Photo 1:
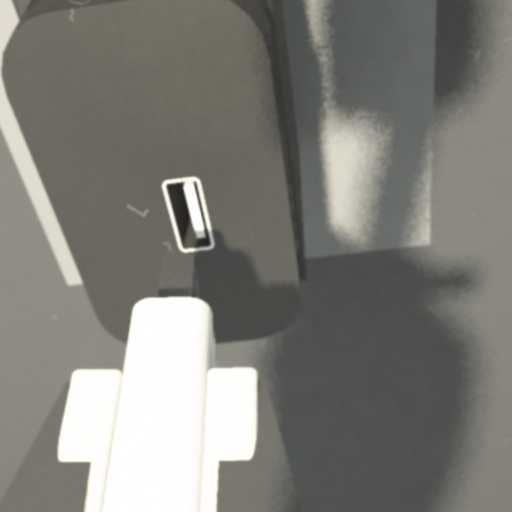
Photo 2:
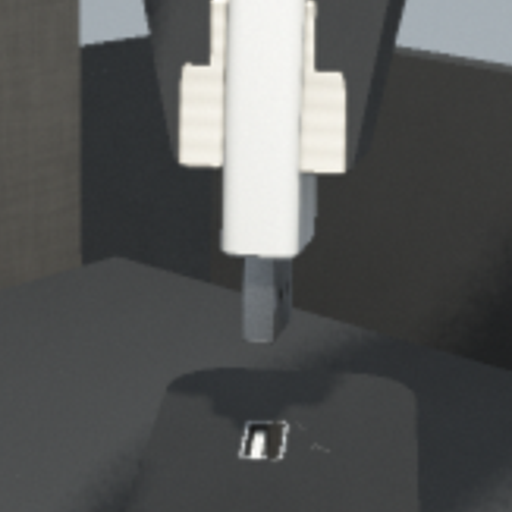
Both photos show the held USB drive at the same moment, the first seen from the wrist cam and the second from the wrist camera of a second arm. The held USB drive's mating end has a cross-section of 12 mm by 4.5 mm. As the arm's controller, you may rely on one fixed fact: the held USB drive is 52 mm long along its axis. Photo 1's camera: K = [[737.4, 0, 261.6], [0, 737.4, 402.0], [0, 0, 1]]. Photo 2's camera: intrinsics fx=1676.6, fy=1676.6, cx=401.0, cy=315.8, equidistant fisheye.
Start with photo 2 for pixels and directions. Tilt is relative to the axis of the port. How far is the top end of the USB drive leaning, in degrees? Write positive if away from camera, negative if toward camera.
+3°

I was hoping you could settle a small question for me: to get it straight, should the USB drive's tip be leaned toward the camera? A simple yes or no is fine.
No

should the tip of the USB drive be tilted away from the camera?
yes

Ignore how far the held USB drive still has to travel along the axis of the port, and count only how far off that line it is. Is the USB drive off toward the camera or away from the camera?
away from the camera
